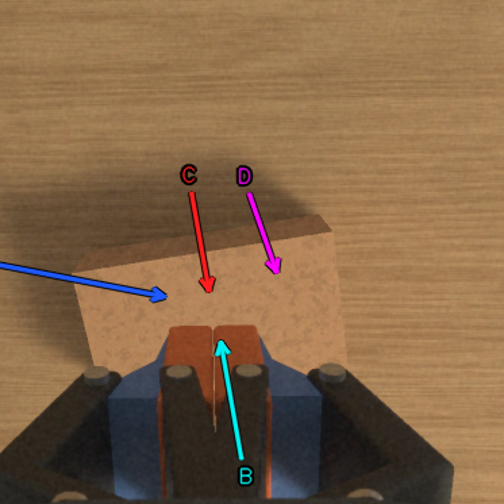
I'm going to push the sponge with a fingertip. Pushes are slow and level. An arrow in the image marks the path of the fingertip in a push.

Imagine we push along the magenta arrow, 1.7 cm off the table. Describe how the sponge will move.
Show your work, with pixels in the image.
The push goes from (249, 194) to (276, 271).
In the image, it goes mostly down.
The center of mass is at (213, 316).
The push's line passes right of the center of mass.
Pushing down, right of the center of mass, turns it clockwise.
Answer: It slides, and turns clockwise by about 20° (seen from above).
